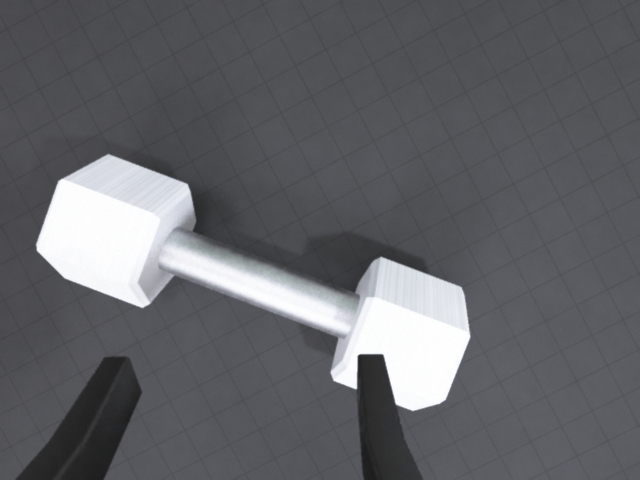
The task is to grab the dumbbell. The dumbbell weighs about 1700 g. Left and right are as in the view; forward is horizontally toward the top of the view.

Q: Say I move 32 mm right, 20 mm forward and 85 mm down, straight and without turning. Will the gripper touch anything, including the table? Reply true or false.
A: true

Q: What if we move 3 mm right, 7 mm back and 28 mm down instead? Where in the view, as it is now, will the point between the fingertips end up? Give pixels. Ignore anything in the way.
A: [267, 367]

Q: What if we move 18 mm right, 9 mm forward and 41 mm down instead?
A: [309, 319]

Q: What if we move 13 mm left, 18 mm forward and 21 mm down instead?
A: [221, 305]
